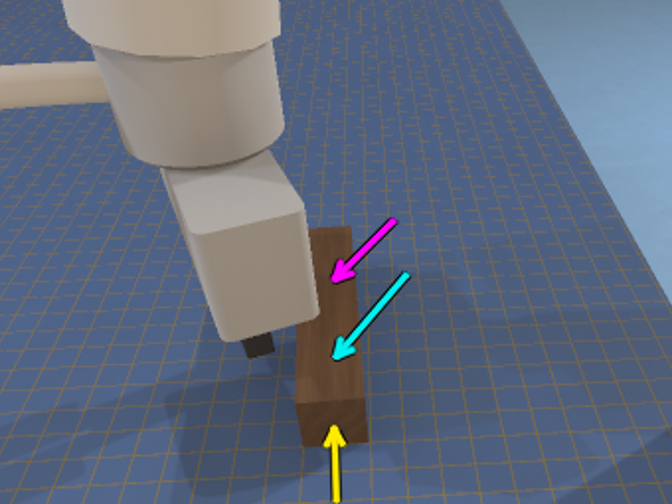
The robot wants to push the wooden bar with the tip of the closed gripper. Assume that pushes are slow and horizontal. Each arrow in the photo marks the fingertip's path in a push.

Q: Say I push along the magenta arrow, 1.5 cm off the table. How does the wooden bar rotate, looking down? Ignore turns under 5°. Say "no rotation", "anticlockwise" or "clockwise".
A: anticlockwise
